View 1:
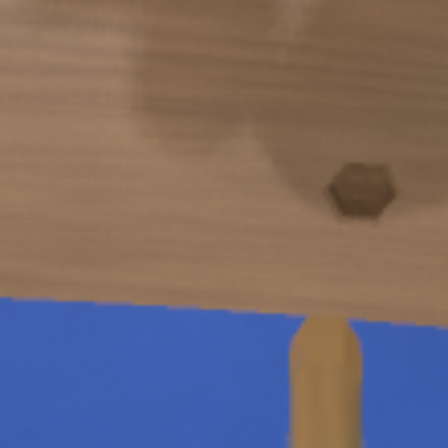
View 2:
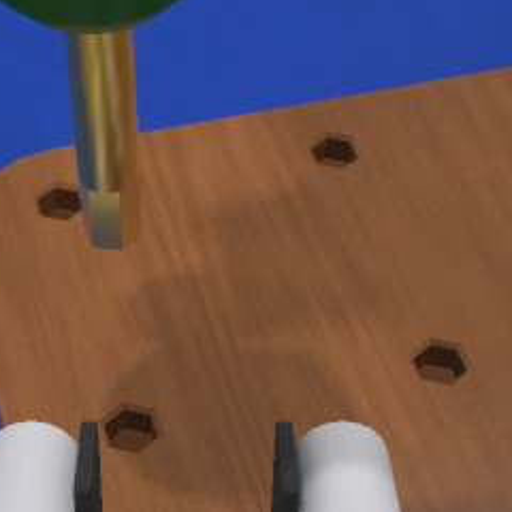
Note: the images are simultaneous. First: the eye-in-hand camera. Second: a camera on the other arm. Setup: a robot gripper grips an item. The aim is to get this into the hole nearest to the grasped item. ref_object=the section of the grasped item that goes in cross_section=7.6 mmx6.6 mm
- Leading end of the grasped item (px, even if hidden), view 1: (325, 339)
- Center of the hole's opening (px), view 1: (363, 195)
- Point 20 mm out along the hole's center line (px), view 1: (369, 278)
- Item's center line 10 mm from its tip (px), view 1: (325, 391)
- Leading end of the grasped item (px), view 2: (113, 233)
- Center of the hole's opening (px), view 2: (130, 428)
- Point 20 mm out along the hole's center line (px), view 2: (125, 338)
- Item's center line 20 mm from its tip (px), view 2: (103, 105)
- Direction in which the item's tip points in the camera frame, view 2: [0.01, 0.58, 0.81]
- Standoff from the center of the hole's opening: 34 mm
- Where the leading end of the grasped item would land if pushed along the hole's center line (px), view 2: (123, 400)
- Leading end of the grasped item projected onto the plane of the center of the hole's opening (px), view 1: (318, 190)
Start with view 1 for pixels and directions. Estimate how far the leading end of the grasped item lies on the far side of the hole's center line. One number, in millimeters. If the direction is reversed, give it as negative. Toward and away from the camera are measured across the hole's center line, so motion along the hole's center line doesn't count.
-1
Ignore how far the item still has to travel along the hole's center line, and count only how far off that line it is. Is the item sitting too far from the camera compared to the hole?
No
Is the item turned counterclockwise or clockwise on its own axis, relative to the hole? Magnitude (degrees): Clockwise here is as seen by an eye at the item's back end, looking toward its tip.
6 deg counterclockwise
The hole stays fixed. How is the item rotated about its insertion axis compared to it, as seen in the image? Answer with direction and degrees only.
counterclockwise 6 degrees
